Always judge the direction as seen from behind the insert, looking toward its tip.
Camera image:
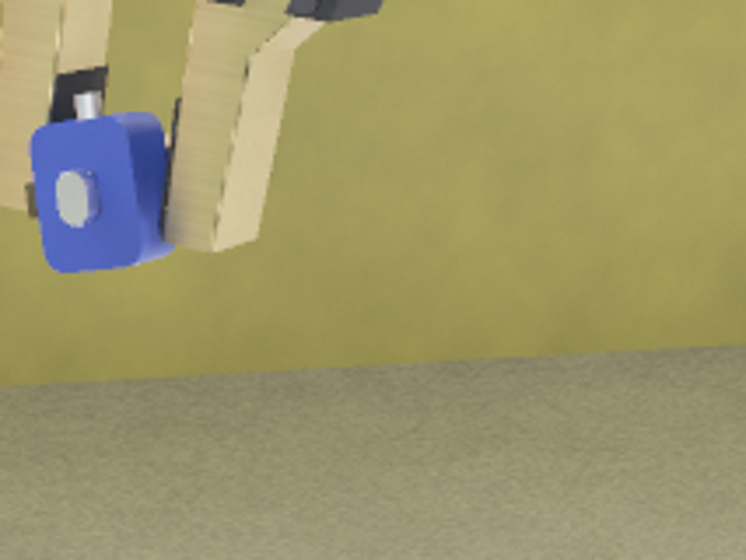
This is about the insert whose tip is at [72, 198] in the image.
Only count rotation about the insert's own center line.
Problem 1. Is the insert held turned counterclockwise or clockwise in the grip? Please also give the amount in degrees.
17° clockwise
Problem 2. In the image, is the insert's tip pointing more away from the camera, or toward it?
Toward
